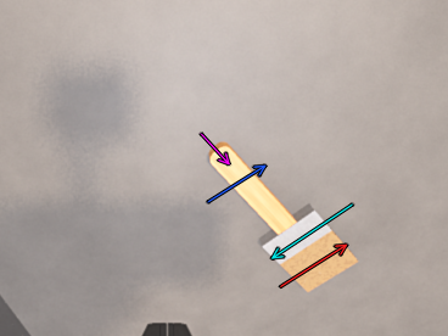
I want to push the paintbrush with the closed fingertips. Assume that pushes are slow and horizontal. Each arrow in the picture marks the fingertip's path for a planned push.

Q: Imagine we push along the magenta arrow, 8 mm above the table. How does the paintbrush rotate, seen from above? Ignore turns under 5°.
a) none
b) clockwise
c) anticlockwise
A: a
